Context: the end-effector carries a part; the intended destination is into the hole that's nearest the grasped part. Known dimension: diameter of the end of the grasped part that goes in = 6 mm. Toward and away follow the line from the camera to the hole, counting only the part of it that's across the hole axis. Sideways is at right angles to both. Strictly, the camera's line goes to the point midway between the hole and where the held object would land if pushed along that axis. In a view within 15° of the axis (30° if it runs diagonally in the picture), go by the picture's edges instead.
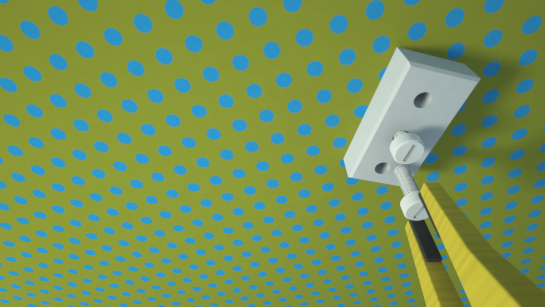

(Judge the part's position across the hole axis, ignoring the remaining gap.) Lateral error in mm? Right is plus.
6.6 mm
